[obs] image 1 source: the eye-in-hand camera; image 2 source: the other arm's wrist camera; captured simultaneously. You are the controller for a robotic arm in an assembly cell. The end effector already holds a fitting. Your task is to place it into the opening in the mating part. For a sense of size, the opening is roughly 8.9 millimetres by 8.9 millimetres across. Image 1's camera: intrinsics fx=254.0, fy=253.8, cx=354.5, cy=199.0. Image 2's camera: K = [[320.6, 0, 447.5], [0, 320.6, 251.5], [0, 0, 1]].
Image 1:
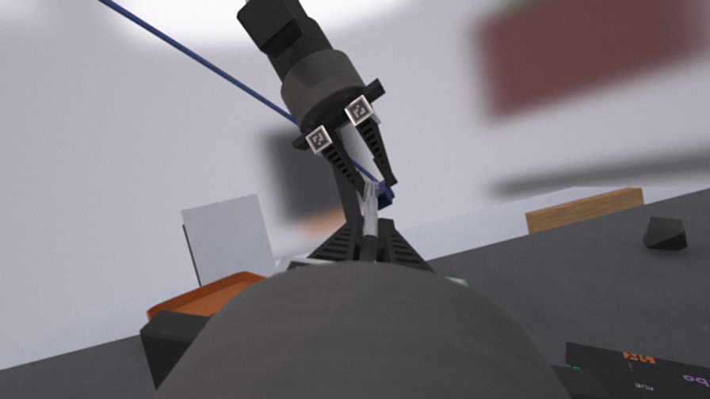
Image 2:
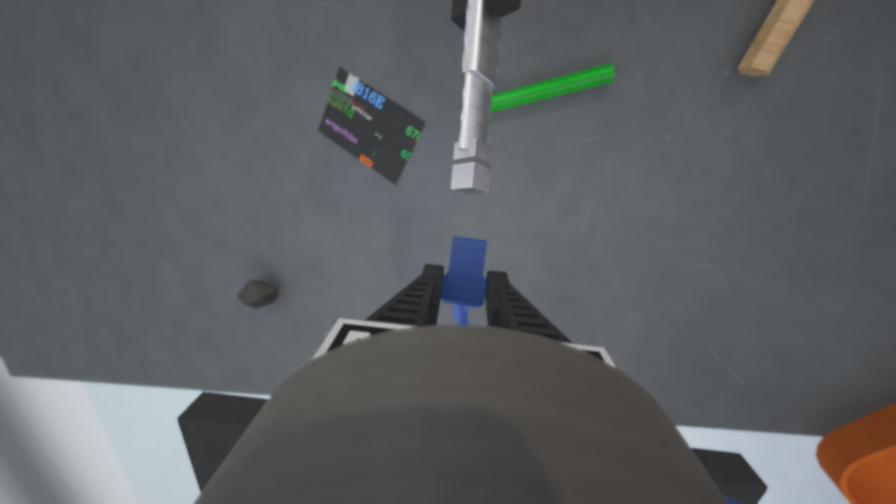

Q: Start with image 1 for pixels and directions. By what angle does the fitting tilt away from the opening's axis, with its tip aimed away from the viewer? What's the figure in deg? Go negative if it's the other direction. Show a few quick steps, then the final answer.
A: If it were straight, the fitting would be seen about 20° from end-on
It's seen about 19° from end-on
Its back end leans 20 - 19 = 1° toward the viewer, so its tip points away from the viewer
Answer: 1

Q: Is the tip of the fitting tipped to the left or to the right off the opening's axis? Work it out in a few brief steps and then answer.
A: Tip at [371, 187]
50 mm back along its center line: [369, 219]
If it were straight, that would be at [365, 221]
The difference has a component of 3.8 px to the right
At about 2.03 px/mm, that's 3.8 / 2.03 = 1.9 mm
Its back end leans asin(1.9 / 50) = 2° that way, so its tip points to the left
Answer: left

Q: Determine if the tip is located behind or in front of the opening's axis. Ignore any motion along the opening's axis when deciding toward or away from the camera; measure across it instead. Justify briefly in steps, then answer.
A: Image 1: tip at [371, 187], opening at [381, 201]
Image 2: tip at [469, 190], opening at [470, 239]
Let g be the gap along the axis, d the offset away from image 1's camera, and s the offset to the right in image 1
s ≈ -8.3 mm
In image 1 it looks -9.2 mm out along the axis: 0.39 g + 0.92 d + 0.05 s = -9.2
In image 2 it looks 15.4 mm out along the axis: 1.0 g - 0.04 d - 0.03 s = 15.4
Solving: g = 14.5 mm, d = -15.7 mm
Answer: in front
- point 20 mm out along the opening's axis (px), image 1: [381, 212]
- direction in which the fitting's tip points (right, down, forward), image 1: [0.07, -0.36, 0.93]
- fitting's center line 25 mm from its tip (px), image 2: [476, 113]
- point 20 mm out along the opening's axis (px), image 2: [477, 186]
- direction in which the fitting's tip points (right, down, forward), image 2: [-0.08, 1.00, 0.00]
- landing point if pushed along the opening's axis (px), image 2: [463, 235]
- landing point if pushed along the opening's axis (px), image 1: [372, 180]

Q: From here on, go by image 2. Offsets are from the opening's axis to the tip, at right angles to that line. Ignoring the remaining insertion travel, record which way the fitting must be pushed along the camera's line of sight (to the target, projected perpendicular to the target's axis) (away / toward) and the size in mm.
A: Away, 17.6 mm

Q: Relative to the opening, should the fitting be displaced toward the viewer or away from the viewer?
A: Away from the viewer
